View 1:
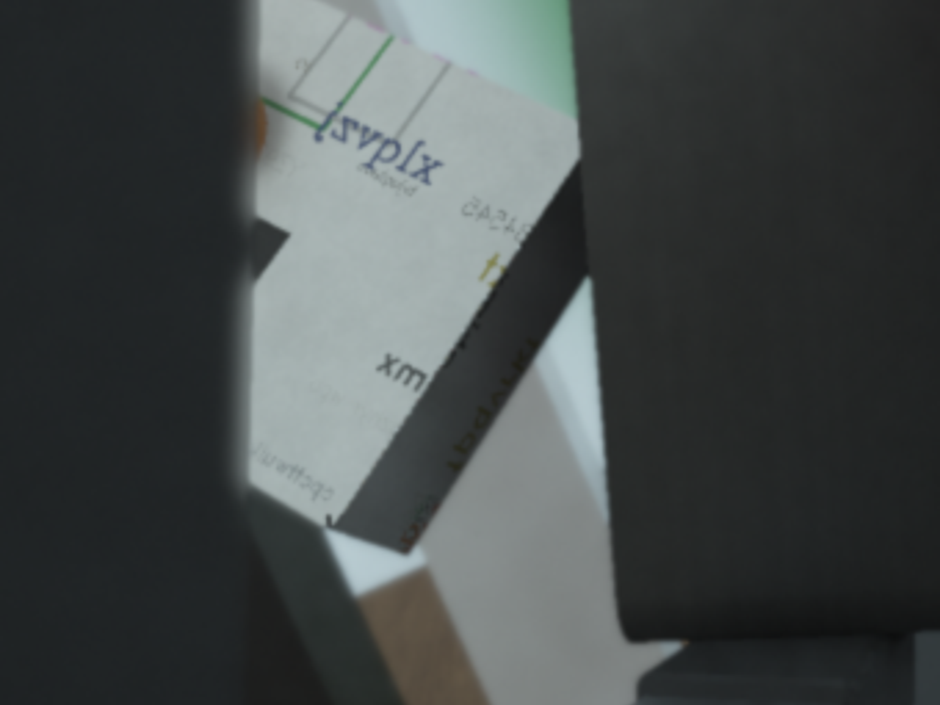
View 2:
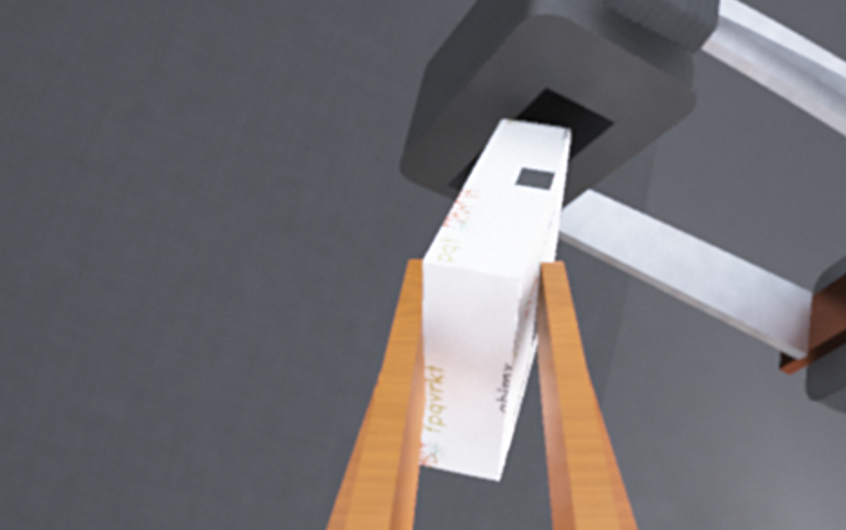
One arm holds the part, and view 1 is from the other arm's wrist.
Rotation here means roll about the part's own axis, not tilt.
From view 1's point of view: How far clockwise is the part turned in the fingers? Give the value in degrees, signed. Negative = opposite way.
-3
